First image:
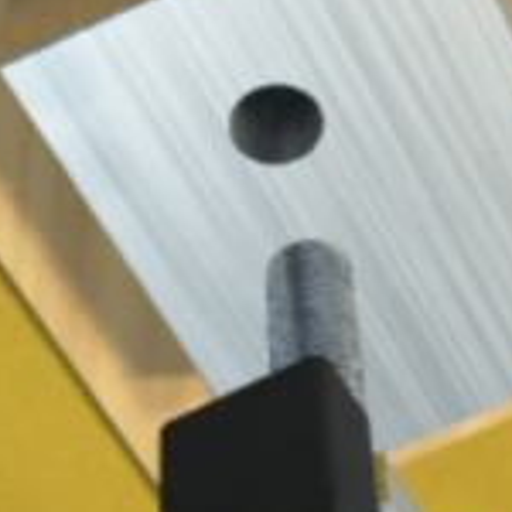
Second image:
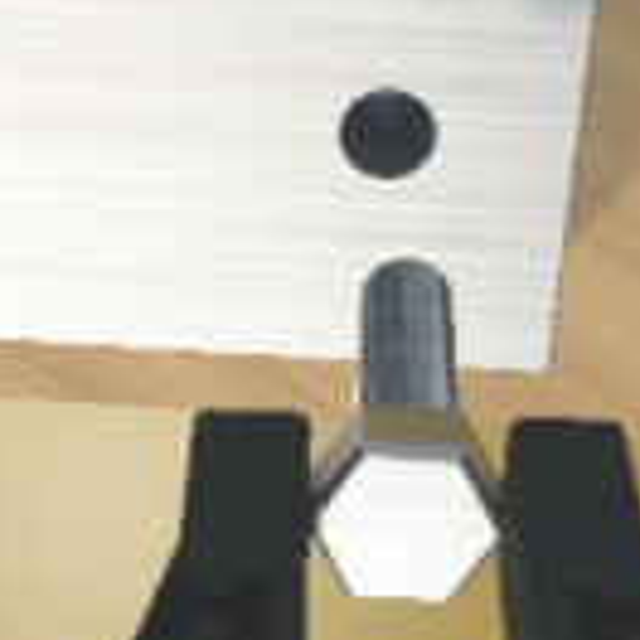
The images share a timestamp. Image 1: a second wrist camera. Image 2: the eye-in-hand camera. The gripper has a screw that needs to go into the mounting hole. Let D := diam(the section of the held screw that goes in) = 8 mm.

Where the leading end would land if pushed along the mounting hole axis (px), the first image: (295, 105)
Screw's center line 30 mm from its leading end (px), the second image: (406, 488)
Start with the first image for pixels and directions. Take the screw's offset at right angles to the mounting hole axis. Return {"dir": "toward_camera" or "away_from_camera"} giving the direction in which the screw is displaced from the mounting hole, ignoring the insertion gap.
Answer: {"dir": "toward_camera"}
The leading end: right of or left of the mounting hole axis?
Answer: Right
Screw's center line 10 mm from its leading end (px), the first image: (315, 346)
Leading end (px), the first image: (310, 272)
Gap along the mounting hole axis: 2.79 cm
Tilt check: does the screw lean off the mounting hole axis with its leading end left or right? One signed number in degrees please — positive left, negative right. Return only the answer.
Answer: 0
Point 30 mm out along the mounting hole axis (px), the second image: (396, 280)
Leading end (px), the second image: (406, 297)
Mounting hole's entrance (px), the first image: (276, 124)
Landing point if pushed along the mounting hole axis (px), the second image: (397, 160)
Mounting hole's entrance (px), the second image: (387, 134)
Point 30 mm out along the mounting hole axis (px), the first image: (289, 307)
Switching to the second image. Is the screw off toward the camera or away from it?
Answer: away
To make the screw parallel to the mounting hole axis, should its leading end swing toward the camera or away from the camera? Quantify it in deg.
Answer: Toward, 1°
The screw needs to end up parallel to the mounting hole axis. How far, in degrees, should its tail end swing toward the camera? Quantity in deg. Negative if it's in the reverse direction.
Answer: -1
